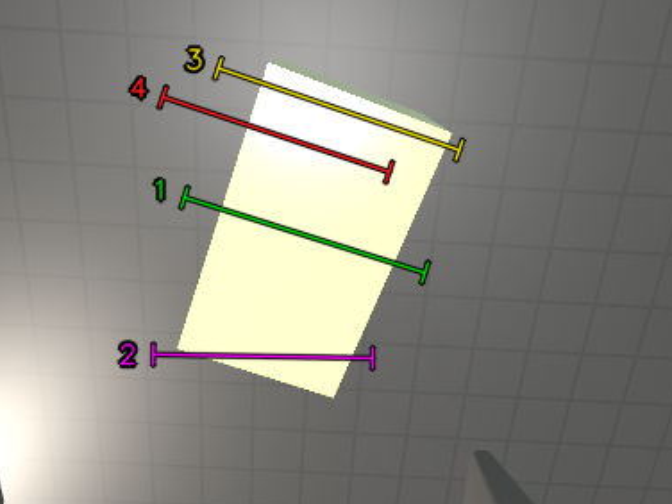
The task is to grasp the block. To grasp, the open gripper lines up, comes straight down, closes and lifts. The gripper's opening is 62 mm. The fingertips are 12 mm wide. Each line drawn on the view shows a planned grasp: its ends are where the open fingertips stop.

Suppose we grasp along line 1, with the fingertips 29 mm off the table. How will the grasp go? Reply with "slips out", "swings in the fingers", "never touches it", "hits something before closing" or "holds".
holds
